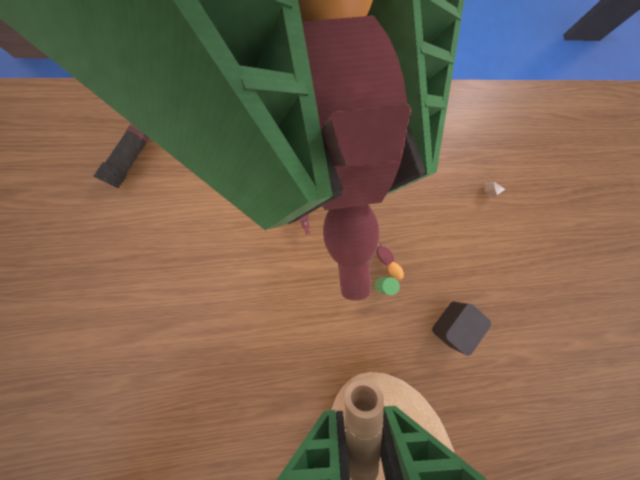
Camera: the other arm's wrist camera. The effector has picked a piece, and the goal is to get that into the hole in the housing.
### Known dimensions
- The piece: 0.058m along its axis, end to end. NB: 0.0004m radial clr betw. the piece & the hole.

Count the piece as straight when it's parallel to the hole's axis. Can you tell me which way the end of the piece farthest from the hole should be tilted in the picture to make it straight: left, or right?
Right

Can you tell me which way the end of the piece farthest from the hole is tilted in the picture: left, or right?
Left

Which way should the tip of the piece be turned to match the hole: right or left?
Left

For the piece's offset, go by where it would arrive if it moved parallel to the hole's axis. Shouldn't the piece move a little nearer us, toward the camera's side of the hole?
No

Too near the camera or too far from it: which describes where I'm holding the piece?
Too near the camera.

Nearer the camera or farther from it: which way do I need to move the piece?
Farther from it.

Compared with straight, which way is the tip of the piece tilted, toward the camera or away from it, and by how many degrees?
Toward the camera, 3.3°

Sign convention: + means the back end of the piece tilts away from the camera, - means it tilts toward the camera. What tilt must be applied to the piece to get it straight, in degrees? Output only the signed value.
-3.3

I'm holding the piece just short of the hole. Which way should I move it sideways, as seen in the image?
Right.
